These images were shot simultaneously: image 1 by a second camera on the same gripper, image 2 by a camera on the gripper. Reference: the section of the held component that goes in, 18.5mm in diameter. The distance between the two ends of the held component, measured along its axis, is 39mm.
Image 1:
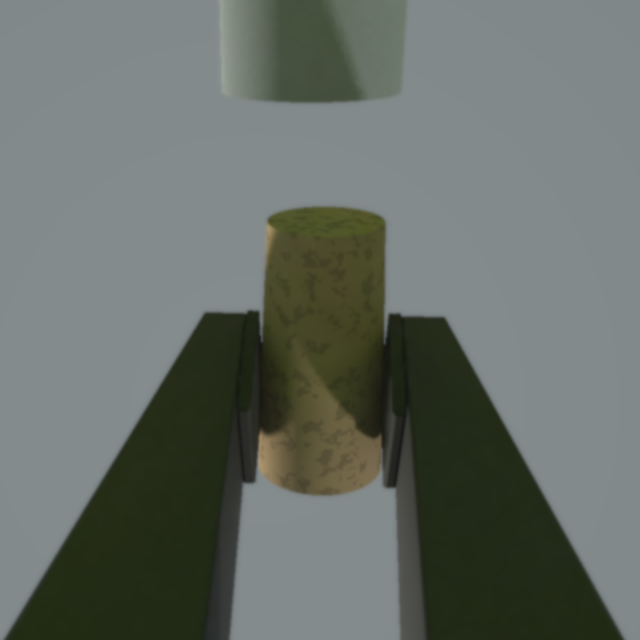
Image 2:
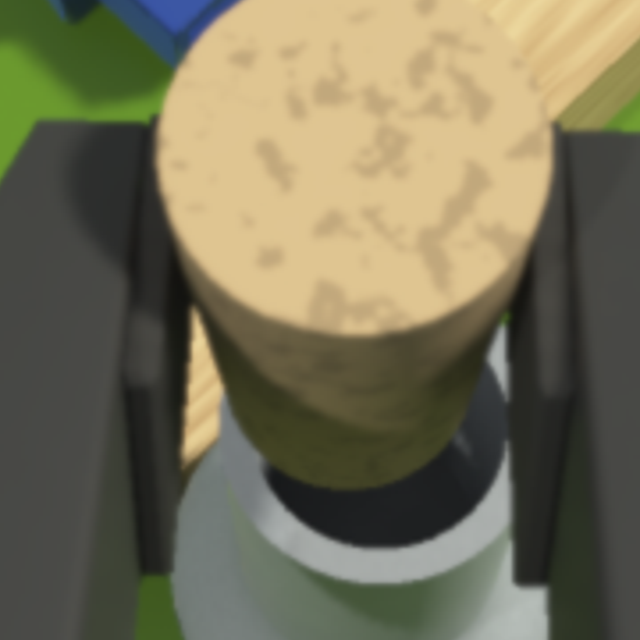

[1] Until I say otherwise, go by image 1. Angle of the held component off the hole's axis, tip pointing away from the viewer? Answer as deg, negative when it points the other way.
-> 0.0
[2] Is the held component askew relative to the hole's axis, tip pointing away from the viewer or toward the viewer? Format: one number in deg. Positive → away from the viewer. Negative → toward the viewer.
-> 0.0
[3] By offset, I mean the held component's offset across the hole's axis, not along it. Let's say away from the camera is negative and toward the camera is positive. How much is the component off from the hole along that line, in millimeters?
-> +0.7 mm
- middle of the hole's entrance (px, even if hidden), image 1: (311, 90)
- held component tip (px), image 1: (326, 220)
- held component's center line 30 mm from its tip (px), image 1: (320, 410)
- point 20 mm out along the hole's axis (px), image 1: (308, 238)
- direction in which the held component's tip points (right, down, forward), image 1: [-0.01, -0.90, -0.44]
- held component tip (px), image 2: (347, 366)
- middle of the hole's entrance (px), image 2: (379, 424)
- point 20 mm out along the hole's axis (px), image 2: (385, 345)
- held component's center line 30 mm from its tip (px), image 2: (352, 211)
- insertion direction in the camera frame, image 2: [0.06, 0.28, 0.96]
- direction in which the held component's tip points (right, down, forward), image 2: [0.06, 0.28, 0.96]
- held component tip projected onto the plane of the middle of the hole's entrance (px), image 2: (345, 432)
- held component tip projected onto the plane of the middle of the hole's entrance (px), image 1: (329, 91)
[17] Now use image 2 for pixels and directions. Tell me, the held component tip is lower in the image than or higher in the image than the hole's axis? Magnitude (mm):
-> lower, 0.6 mm
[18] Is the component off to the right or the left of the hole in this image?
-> The left
